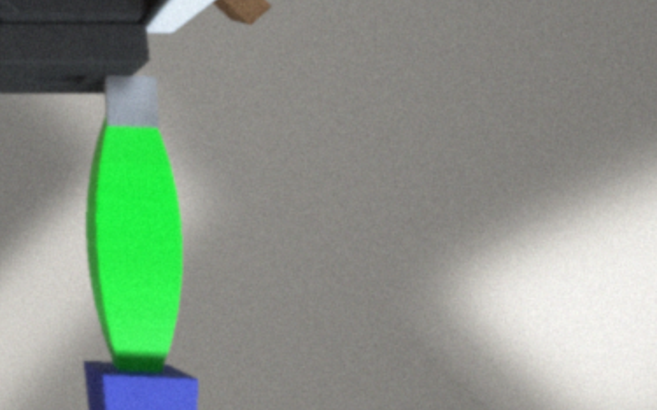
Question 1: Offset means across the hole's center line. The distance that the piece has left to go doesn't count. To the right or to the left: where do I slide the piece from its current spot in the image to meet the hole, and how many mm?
To the left, 10 mm
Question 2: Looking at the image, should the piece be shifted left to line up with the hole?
Yes
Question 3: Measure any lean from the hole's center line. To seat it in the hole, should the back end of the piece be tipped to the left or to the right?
right
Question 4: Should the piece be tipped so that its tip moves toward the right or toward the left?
Its tip should move toward the left.
